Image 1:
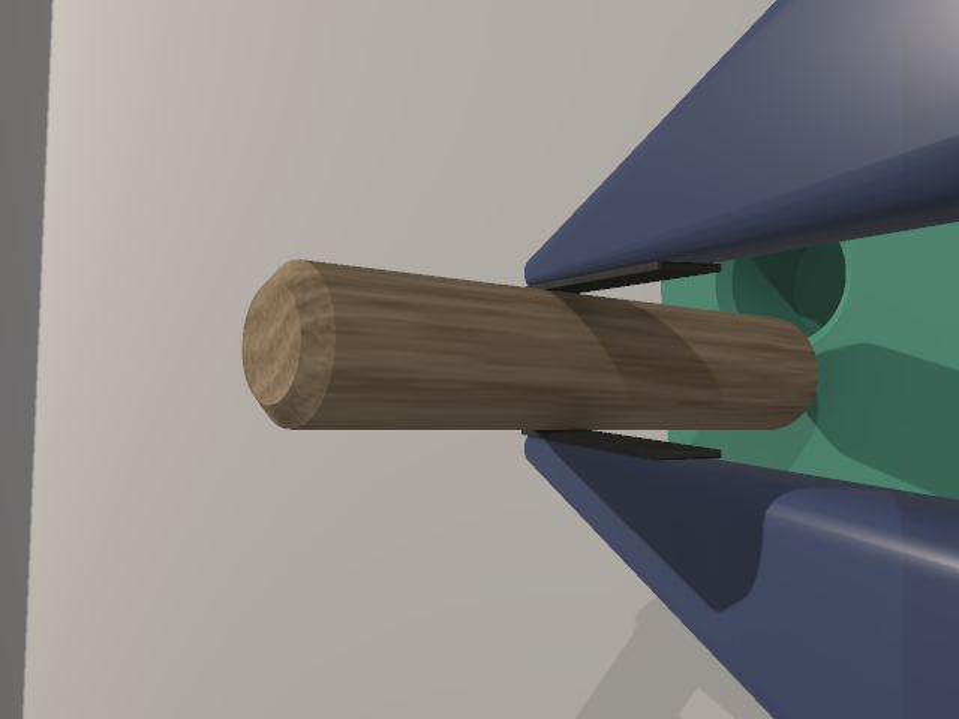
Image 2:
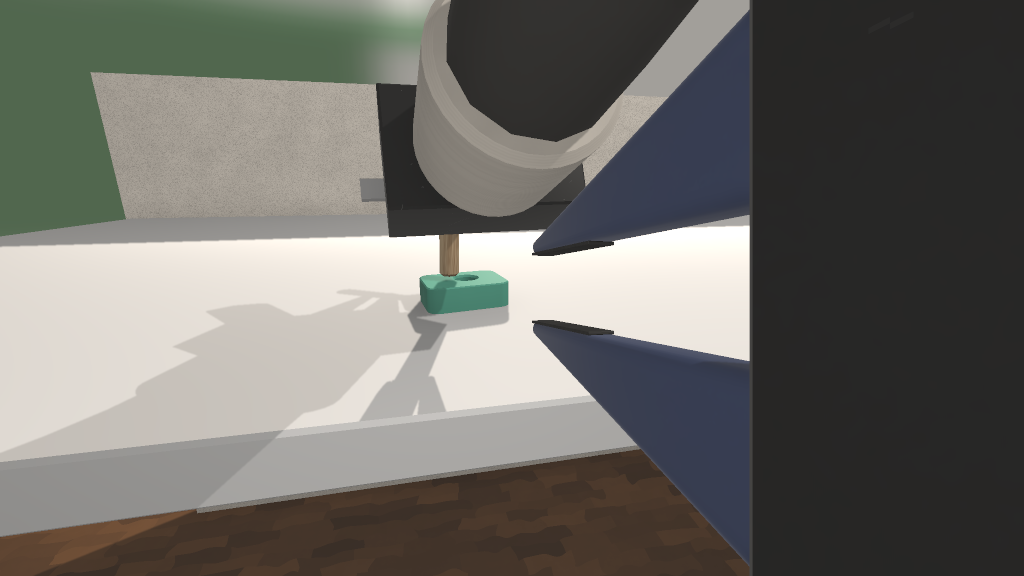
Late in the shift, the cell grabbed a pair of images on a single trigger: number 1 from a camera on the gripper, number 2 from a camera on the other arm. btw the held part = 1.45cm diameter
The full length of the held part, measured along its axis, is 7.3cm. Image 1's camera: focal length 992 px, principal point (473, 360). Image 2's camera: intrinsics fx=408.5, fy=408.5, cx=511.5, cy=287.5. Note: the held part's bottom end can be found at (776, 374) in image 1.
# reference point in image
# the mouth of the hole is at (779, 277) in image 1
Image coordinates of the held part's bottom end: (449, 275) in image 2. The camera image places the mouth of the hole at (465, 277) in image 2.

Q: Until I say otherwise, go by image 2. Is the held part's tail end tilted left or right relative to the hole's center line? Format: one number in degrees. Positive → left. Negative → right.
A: -2
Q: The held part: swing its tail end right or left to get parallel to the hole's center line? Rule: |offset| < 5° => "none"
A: none
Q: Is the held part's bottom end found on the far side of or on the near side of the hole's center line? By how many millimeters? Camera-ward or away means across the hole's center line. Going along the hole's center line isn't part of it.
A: 4.1 mm to the near side
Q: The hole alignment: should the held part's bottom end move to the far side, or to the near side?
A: Far side
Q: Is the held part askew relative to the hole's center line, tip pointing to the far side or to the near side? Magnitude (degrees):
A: 0°
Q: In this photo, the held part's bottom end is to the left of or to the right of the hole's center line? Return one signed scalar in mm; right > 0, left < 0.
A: -12.5
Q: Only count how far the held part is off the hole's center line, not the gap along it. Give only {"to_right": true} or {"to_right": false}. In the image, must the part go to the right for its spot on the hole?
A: {"to_right": true}
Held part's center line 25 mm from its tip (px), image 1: (649, 366)
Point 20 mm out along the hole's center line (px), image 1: (683, 266)
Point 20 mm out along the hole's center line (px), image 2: (464, 252)
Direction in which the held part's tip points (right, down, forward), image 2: [-0.03, 0.97, 0.25]
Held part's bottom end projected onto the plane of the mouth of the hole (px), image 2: (449, 279)
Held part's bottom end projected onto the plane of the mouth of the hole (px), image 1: (791, 374)
